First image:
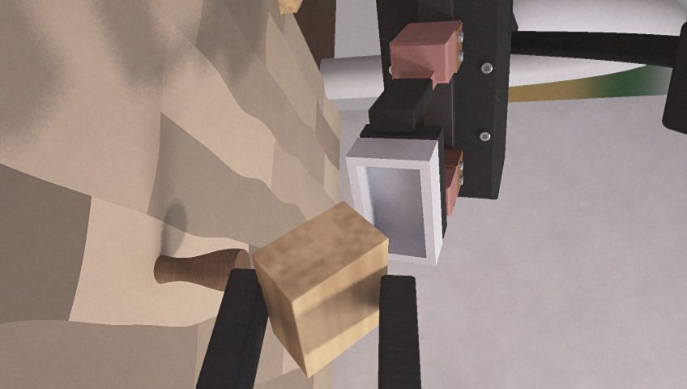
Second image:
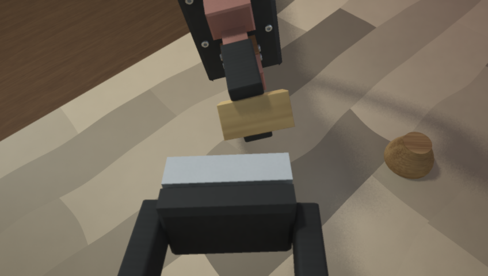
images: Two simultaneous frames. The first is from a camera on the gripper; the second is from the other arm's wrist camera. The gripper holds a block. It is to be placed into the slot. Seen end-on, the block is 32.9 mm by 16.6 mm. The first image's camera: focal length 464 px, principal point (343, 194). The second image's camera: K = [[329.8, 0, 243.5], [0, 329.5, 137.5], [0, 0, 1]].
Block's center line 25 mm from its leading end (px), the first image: (286, 316)
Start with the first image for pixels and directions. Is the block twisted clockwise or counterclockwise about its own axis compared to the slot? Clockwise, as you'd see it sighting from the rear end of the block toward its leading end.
Clockwise
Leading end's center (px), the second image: (255, 116)
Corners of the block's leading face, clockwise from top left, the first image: (343, 200), (389, 238), (387, 318), (349, 281)
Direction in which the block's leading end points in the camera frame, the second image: [-0.01, 0.17, -0.99]
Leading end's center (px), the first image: (366, 262)
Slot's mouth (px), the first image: (392, 214)
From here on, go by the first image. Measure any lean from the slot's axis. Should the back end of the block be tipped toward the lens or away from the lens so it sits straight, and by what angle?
Toward the lens, 14°
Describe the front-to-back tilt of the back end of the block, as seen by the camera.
Leaning away from the camera
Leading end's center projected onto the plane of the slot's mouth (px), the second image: (259, 172)
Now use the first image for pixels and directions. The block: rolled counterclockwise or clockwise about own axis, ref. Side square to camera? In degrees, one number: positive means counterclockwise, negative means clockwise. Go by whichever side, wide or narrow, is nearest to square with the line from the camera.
32
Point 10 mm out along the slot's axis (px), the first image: (384, 233)
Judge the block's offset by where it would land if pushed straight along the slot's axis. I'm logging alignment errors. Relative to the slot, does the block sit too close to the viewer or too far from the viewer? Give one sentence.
It sits too close to the viewer.
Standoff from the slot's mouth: 34 mm
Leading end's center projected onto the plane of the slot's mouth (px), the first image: (399, 186)
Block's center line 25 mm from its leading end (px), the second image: (254, 111)
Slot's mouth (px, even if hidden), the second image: (230, 179)
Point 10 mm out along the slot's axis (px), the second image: (230, 160)
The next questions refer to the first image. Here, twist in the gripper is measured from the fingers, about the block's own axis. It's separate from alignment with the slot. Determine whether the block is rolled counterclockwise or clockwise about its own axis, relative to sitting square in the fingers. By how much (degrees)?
Counterclockwise, 3°
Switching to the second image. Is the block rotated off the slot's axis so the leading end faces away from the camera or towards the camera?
Towards
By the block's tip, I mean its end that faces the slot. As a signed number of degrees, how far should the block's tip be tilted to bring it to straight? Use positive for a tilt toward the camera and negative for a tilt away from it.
-32°
